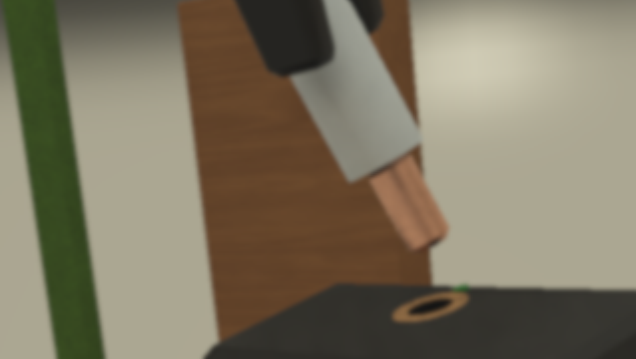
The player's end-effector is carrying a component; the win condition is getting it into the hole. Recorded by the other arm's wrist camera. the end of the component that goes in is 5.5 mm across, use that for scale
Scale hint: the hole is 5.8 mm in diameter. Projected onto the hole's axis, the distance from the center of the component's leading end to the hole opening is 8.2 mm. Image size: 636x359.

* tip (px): (432, 244)
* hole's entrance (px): (430, 307)
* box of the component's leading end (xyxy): [418, 236, 446, 253]
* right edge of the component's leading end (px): (446, 236)
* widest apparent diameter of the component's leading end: 33 px
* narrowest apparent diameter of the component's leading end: 4 px
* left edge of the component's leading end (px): (418, 253)
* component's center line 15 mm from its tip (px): (369, 129)
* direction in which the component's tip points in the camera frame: [0.49, 0.83, 0.25]
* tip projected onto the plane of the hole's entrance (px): (449, 310)
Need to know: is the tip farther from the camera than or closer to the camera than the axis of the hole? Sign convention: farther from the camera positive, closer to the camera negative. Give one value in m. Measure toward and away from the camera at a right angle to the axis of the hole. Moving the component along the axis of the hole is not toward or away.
-0.0035
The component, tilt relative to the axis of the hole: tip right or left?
right
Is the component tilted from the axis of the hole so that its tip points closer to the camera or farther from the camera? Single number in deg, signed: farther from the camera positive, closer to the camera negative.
-6
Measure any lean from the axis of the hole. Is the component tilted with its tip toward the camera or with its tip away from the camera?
It's tilted 6° with its tip toward the camera.
